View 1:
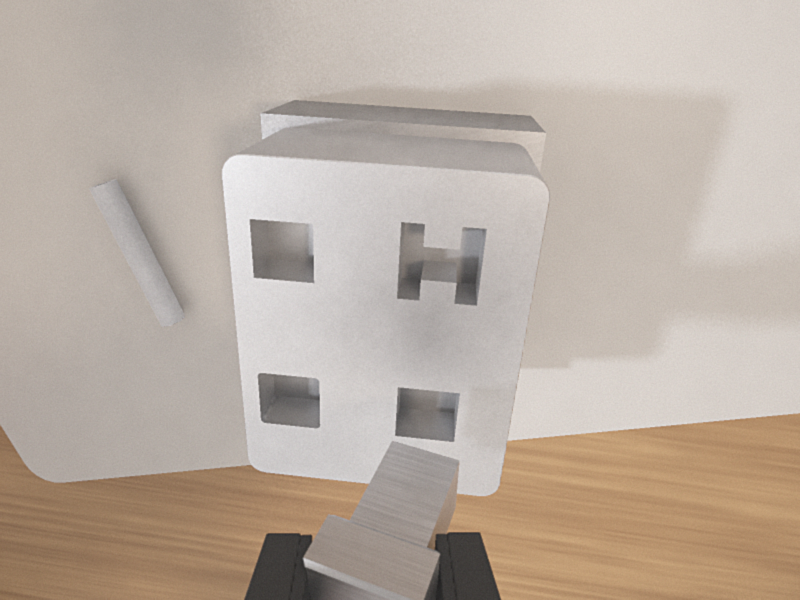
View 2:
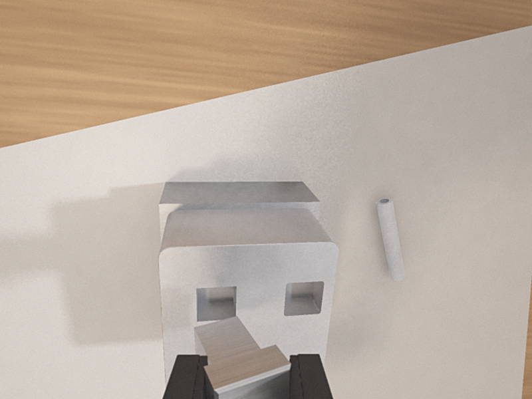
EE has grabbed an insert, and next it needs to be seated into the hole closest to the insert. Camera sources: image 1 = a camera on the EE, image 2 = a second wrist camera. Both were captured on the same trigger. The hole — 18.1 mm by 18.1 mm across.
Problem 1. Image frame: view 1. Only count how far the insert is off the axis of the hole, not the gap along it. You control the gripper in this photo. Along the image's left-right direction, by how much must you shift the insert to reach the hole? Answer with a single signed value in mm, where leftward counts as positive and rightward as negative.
+0.9 mm
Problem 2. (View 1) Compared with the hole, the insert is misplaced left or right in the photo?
Right
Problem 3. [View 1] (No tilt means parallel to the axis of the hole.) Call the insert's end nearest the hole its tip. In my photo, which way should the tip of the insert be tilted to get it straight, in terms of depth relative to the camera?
Away from the camera
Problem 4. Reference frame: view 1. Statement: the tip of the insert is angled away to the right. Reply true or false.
true
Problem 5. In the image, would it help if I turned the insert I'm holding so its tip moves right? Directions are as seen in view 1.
No
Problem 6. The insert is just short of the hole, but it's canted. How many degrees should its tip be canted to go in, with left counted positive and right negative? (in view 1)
+15°
